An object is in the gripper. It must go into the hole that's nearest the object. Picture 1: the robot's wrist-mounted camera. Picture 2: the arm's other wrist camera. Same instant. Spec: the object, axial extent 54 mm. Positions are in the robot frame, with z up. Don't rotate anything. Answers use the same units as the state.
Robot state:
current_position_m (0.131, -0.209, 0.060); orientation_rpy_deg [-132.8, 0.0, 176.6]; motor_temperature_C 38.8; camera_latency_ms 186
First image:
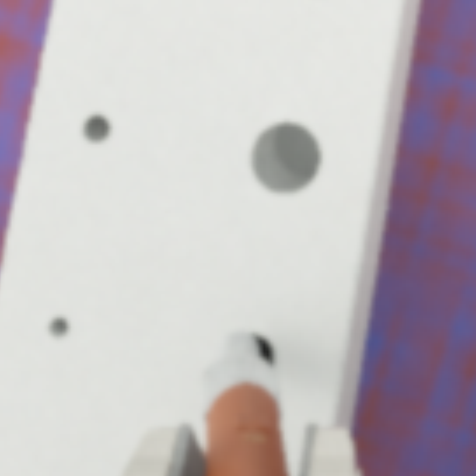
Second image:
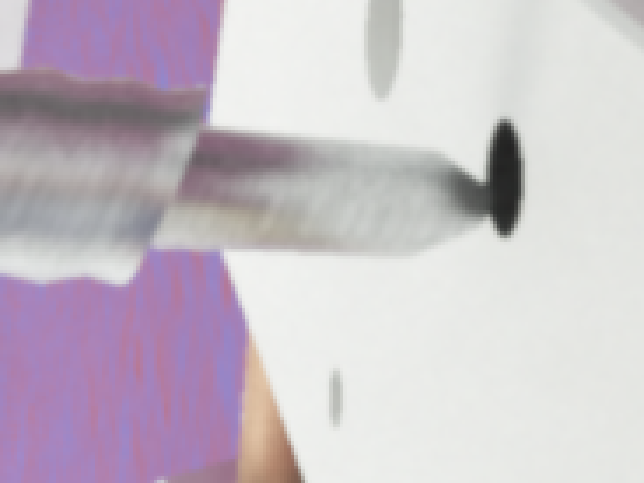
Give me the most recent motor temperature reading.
38.8 C
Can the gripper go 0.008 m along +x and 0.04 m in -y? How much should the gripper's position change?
(0.008, -0.040, 0.000)
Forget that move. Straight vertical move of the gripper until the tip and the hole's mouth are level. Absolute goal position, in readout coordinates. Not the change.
(0.131, -0.209, 0.060)
